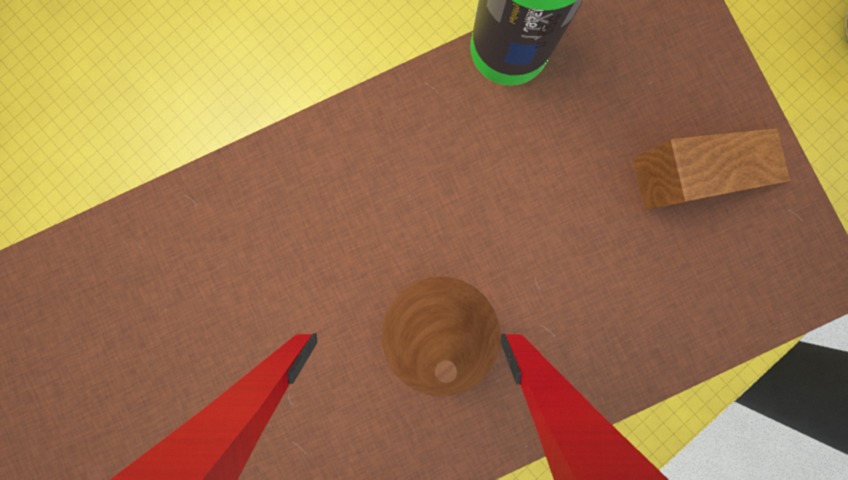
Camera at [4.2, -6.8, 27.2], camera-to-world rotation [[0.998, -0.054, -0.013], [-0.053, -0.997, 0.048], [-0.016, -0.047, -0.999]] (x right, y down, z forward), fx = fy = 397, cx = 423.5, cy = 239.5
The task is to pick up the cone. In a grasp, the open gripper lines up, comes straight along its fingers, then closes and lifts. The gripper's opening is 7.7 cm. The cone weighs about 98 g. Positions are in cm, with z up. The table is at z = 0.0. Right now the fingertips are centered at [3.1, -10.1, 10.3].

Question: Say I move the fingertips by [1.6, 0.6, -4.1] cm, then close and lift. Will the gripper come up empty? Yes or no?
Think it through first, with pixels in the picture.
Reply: Open fingertips: [368, 309] and [515, 309]
Their height above the table: 6.2 cm
Way in: clear.
Between the pads: nothing. They close 0.8 cm to the side of it.
Answer: Yes

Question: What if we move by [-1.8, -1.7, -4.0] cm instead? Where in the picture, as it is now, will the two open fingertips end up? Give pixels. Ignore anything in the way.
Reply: [306, 356] and [454, 357]

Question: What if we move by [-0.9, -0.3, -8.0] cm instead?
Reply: [339, 317] and [463, 317]
